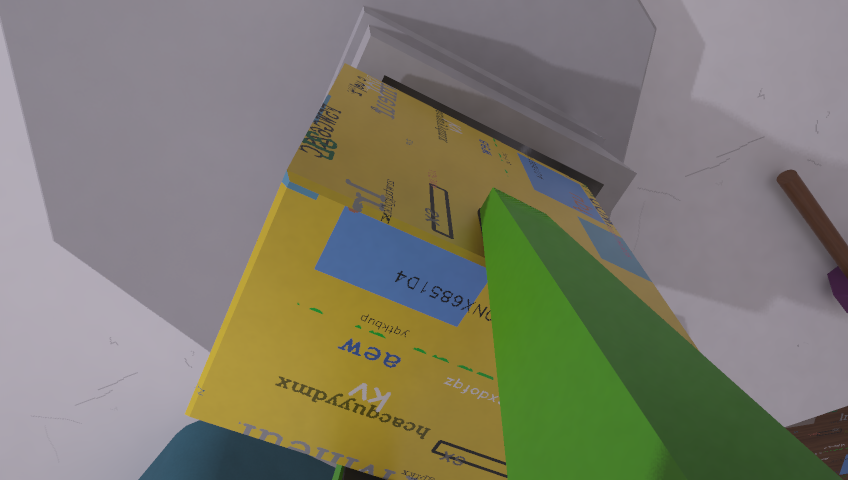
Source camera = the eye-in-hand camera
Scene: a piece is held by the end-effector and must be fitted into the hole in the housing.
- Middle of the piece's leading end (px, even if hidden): (427,205)
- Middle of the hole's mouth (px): (458,210)
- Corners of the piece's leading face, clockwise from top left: (347,67), (580,185), (490,312), (279,224)
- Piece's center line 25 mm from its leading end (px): (430,269)
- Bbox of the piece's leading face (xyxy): [279, 67, 580, 312]
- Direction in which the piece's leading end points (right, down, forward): [-0.01, -0.49, 0.87]
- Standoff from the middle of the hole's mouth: 5.8 mm
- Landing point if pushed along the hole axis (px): (424,194)
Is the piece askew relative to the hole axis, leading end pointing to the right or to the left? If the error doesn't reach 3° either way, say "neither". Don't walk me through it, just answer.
Right
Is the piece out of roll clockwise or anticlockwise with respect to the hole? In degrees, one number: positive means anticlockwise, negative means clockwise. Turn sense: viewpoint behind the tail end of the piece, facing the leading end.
0
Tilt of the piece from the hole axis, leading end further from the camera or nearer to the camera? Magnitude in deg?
1° nearer
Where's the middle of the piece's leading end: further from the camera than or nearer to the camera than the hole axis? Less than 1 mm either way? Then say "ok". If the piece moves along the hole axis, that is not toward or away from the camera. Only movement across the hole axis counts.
Nearer
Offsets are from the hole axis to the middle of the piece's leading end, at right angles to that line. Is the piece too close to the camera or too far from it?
Too close
